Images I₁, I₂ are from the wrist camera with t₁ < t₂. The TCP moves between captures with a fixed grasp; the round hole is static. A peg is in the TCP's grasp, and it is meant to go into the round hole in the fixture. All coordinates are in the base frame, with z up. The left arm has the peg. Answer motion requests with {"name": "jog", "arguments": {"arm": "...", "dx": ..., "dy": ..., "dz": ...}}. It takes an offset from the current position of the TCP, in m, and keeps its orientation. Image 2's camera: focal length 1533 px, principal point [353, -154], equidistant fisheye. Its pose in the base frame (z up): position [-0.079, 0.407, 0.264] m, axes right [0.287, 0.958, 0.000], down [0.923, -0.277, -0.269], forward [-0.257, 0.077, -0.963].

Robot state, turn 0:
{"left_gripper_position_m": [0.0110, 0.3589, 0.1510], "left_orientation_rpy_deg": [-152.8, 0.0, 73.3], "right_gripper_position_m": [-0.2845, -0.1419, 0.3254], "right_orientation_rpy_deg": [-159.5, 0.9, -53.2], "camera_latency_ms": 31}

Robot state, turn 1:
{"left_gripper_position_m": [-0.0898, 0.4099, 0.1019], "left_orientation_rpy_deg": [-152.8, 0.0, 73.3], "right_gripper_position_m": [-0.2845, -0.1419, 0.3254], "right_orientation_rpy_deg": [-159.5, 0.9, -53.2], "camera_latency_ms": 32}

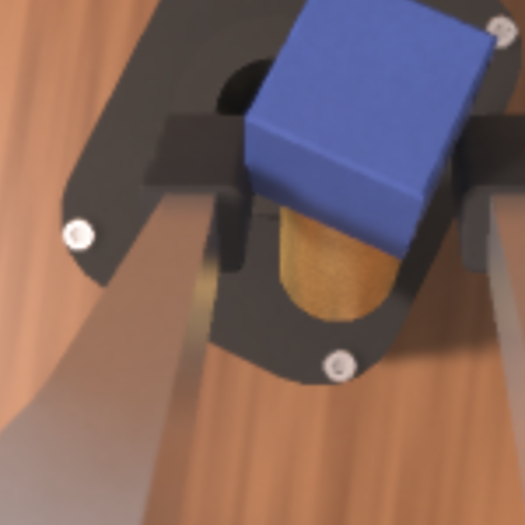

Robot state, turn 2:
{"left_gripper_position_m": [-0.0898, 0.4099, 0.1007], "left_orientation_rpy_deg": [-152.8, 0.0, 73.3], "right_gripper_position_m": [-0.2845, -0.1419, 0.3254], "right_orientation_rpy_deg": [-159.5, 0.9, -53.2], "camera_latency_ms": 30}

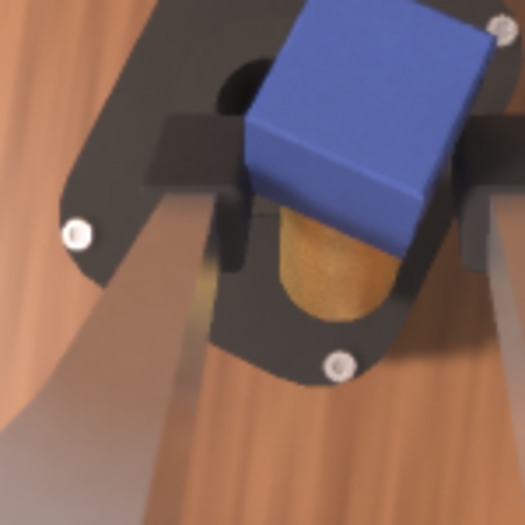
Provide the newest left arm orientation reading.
[-152.8, 0.0, 73.3]

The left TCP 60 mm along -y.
{"name": "jog", "arguments": {"arm": "left", "dx": 0.0000, "dy": -0.0600, "dz": 0.0000}}
